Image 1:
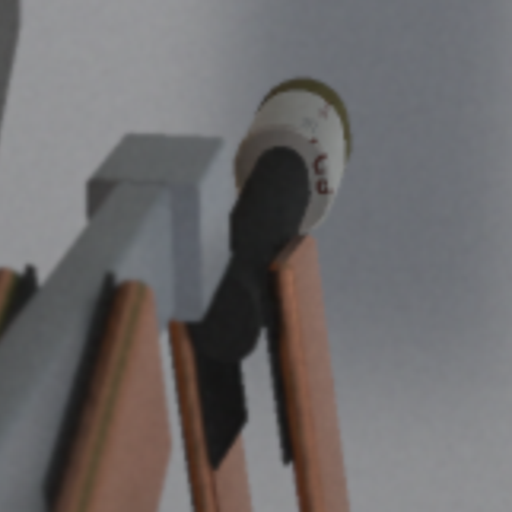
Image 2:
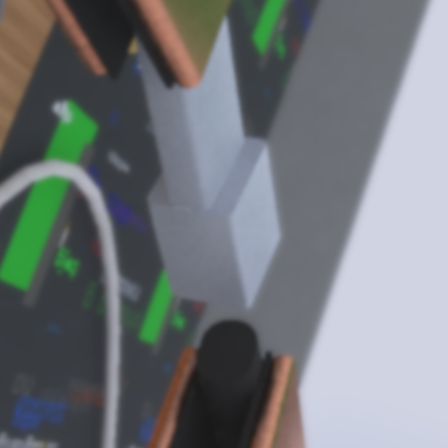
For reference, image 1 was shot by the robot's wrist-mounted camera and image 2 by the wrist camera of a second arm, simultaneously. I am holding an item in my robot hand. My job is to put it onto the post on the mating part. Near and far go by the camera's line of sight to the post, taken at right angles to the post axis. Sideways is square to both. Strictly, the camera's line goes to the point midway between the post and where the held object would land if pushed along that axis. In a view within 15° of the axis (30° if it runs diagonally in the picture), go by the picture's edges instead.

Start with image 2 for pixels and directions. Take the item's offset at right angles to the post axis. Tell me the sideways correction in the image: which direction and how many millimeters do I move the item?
Left, 2.6 mm
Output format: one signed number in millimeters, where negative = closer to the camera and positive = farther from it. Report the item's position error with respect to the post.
14.7
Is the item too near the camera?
No
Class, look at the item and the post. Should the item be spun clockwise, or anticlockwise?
anticlockwise
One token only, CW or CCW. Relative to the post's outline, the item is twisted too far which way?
CW
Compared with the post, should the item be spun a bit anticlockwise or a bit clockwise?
anticlockwise
